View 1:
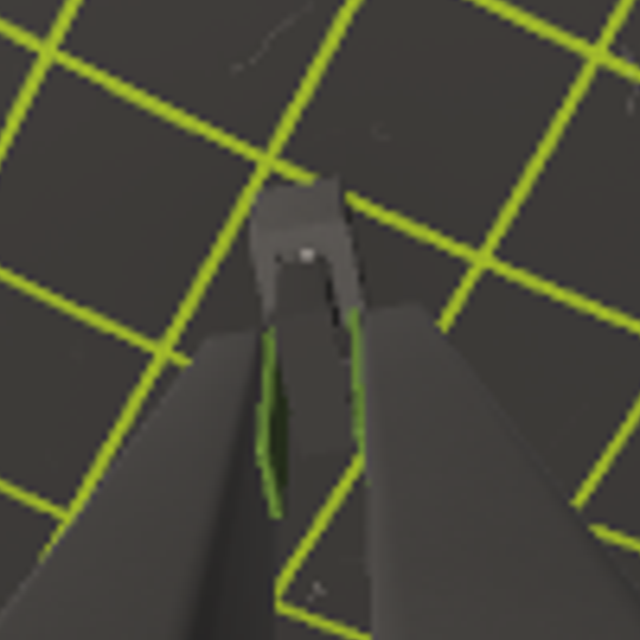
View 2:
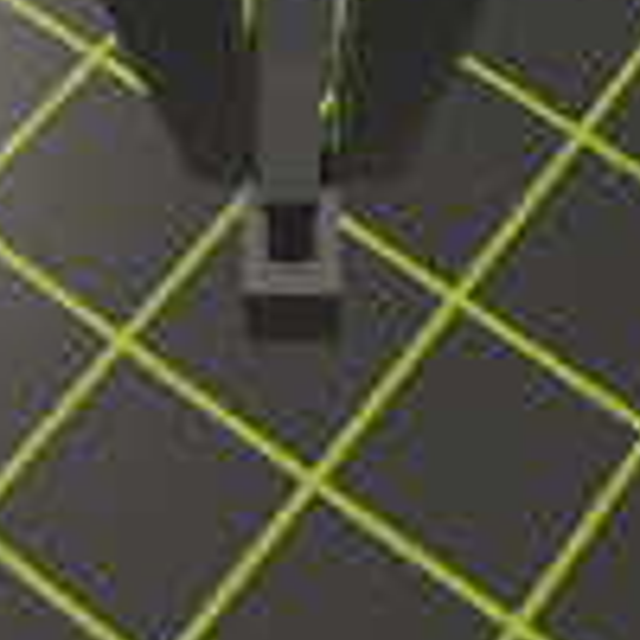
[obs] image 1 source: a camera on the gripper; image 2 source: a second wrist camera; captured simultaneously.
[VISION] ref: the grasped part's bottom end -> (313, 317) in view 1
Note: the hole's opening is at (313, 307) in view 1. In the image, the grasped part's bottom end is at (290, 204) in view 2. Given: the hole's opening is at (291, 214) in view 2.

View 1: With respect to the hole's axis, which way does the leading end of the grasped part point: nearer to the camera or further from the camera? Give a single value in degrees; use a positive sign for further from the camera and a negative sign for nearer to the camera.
0
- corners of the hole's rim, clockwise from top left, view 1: (275, 253), (327, 244), (351, 360), (300, 368)
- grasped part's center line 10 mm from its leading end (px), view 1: (314, 361)
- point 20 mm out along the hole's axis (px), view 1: (314, 400)
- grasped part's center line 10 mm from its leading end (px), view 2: (290, 157)
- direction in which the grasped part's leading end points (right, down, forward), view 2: [-0.02, 0.42, 0.91]
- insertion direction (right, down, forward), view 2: [-0.01, 0.41, 0.91]
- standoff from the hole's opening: 2.2 mm
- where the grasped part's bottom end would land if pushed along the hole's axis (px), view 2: (290, 214)
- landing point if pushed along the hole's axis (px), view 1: (313, 307)
